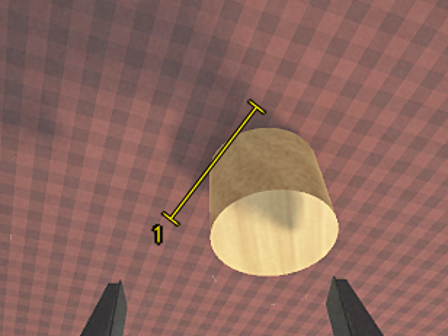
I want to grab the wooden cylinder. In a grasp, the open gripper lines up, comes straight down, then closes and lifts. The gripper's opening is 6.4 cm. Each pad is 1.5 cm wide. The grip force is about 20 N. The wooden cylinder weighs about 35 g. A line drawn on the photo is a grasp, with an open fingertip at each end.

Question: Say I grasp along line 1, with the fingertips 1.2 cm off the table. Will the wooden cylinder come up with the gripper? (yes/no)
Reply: no
